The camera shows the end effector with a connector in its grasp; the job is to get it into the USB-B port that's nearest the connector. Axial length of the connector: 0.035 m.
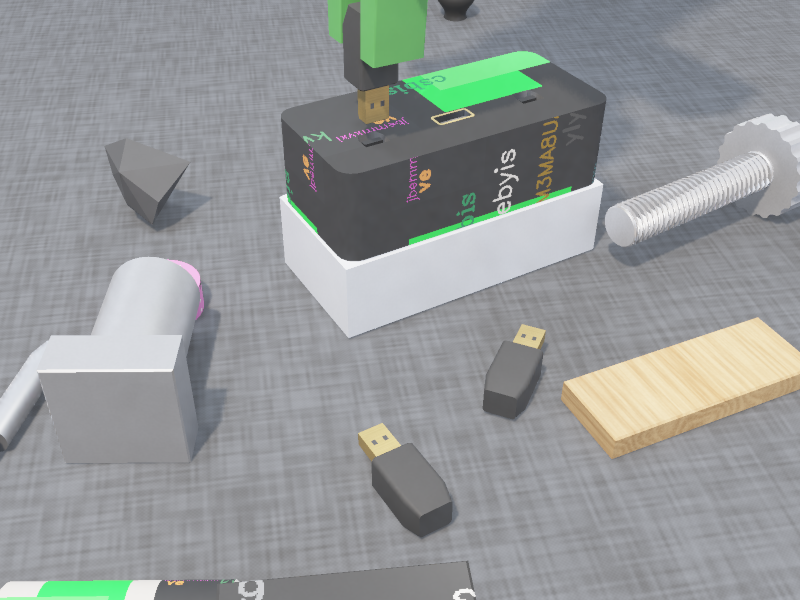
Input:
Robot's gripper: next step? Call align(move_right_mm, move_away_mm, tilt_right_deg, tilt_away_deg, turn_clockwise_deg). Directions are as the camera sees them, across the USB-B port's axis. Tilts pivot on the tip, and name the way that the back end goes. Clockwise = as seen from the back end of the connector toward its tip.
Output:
align(0.0, -0.2, 0, 0, 0)
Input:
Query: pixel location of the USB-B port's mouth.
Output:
(372, 138)
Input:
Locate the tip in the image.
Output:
(371, 117)
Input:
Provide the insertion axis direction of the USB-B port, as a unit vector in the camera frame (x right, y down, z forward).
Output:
[-0.01, 0.79, 0.61]
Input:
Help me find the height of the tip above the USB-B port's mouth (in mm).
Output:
7.3 mm
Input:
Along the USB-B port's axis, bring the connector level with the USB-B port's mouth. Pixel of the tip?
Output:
(372, 138)
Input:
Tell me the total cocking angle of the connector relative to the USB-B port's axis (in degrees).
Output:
0°
